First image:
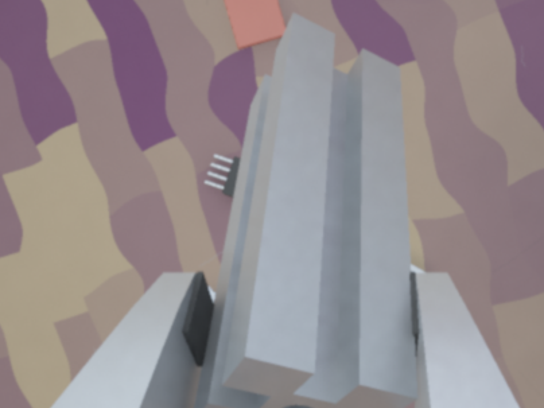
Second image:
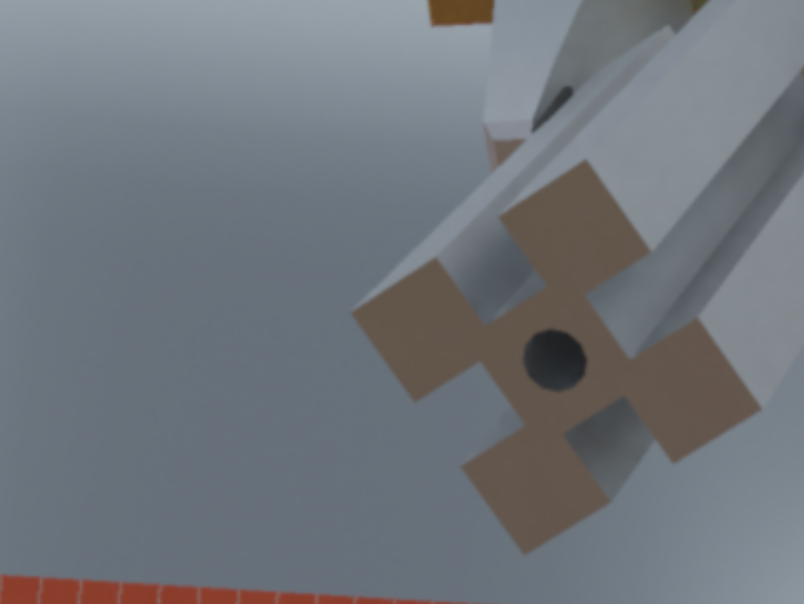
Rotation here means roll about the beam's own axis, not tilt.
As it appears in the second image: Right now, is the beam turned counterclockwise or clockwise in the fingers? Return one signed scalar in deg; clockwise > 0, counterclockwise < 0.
-29
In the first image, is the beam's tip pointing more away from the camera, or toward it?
Away
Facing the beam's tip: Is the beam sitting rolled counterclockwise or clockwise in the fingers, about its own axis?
Counterclockwise
